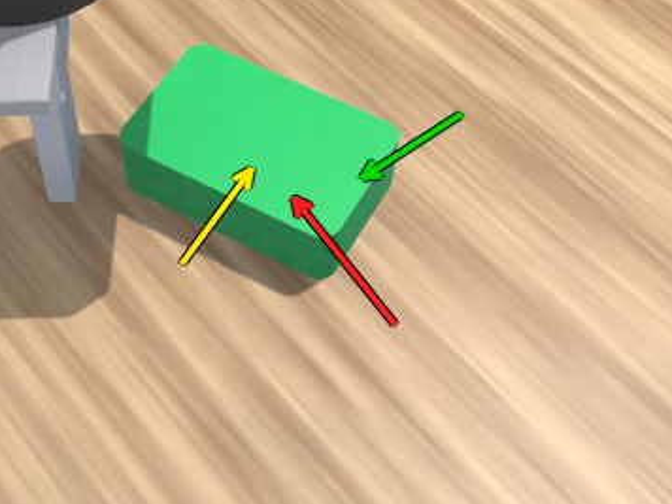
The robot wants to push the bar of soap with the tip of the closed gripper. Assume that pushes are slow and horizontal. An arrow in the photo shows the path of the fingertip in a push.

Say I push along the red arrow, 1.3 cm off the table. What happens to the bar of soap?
It slides along with almost no turn.
